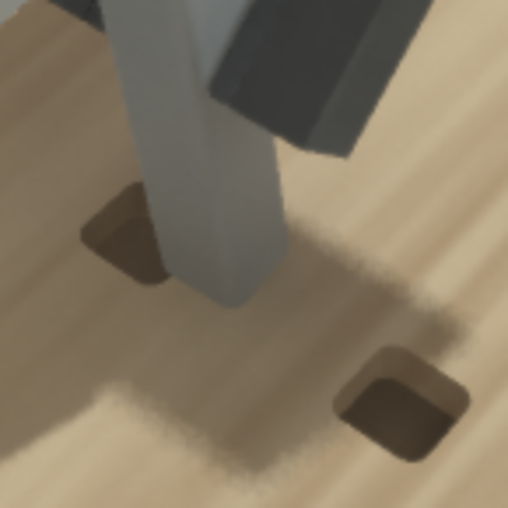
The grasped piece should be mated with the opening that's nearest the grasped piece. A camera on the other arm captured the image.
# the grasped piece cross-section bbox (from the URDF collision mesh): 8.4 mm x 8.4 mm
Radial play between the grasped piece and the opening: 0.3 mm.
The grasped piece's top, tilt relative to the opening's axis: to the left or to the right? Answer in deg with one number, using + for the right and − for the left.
-9
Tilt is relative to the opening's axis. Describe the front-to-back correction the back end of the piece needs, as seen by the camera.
Leaning away from the camera
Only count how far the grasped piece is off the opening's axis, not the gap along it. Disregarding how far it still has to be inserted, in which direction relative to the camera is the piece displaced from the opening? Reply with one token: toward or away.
toward
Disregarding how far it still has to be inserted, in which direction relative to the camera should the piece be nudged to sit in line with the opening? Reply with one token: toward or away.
away
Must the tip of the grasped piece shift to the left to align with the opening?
yes
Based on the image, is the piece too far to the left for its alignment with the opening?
No
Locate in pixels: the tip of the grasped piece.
(226, 255)
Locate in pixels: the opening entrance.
(146, 232)
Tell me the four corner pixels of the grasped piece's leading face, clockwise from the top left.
(216, 197), (296, 243), (237, 316), (156, 268)
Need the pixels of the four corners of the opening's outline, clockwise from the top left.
(70, 236), (139, 174), (221, 228), (153, 293)
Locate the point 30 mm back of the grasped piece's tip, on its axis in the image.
(183, 30)
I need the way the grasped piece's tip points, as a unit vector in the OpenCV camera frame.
[0.07, 0.54, 0.84]
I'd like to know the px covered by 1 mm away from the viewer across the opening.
9.3
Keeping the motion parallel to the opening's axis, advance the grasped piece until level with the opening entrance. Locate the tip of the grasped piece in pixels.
(226, 263)
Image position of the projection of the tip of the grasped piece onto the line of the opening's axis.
(146, 224)
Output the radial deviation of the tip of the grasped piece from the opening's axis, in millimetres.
7.4 mm
